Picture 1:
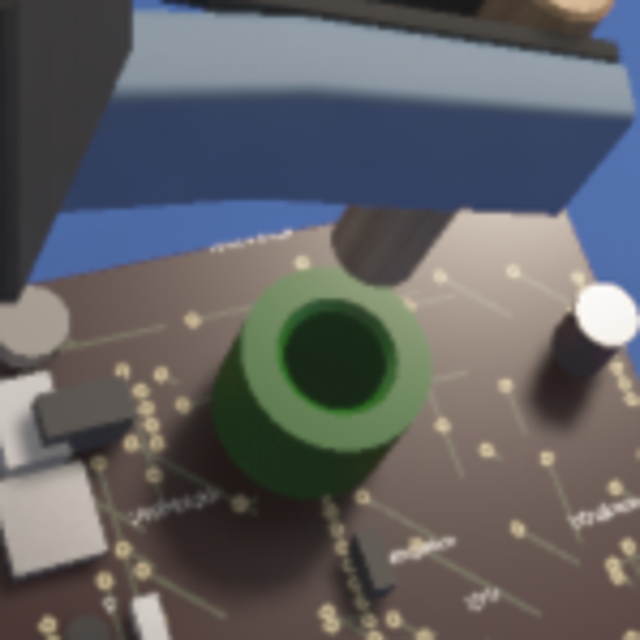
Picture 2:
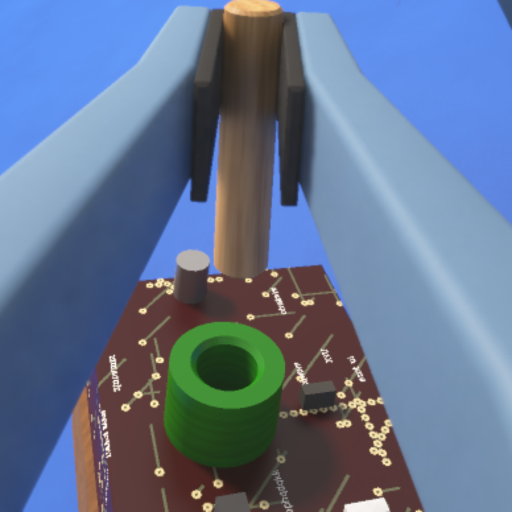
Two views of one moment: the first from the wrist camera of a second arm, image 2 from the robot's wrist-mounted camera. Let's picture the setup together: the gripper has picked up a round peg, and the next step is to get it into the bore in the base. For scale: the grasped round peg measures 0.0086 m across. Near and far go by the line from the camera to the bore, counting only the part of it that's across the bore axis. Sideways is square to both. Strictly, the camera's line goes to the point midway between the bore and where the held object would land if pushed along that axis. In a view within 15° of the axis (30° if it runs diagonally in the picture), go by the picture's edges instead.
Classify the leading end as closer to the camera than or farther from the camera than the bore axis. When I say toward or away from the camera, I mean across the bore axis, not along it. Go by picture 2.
Closer
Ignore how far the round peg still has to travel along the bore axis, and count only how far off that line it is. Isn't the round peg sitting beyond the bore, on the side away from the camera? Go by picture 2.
No
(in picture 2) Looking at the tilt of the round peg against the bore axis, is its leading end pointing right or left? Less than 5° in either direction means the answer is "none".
none
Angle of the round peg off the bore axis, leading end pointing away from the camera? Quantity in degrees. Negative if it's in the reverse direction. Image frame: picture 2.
-5
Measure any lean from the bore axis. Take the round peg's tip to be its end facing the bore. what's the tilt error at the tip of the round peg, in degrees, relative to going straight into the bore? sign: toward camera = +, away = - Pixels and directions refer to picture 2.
+5°
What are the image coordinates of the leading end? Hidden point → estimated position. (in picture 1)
(372, 250)
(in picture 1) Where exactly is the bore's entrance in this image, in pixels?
(338, 355)
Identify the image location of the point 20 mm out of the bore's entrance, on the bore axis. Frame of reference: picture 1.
(398, 263)
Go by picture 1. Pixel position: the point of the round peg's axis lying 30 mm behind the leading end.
(504, 65)
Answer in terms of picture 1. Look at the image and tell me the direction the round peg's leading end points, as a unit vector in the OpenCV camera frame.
[-0.41, 0.65, 0.64]
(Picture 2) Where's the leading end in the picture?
(240, 265)
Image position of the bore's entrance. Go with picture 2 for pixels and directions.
(227, 362)
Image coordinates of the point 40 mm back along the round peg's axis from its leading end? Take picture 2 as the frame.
(253, 22)
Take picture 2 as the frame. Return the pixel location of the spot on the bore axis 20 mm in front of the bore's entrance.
(239, 264)
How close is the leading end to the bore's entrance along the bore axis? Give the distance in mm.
22.3 mm
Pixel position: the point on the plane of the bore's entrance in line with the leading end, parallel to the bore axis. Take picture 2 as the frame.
(226, 376)
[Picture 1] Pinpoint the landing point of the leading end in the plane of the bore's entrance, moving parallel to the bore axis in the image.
(307, 354)
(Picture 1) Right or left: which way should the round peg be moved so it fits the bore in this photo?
right
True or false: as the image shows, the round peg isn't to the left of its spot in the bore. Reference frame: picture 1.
False
